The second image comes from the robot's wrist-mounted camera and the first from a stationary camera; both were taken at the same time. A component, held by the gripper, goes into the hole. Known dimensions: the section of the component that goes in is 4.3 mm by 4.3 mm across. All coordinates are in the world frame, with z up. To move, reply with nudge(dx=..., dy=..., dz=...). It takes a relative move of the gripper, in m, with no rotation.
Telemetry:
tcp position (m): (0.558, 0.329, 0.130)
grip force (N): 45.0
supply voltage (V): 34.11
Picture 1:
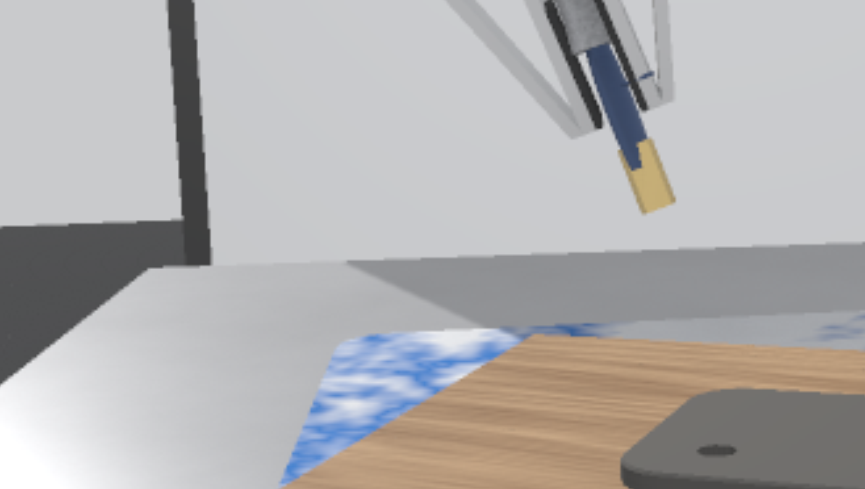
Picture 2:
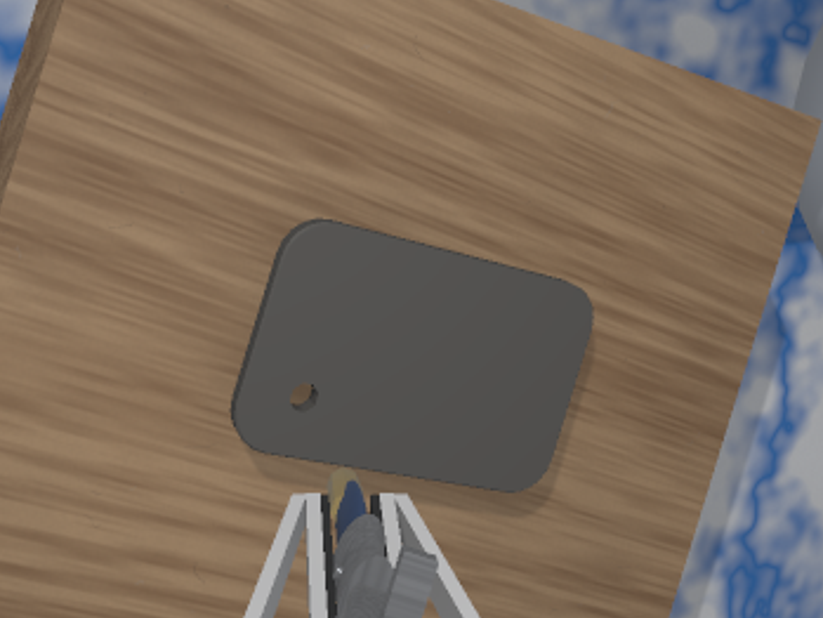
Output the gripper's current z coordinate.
0.130

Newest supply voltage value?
34.11 V

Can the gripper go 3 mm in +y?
nudge(dx=0.000, dy=0.003, dz=0.000)

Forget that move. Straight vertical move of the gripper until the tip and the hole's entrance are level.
nudge(dx=0.000, dy=0.000, dz=-0.031)
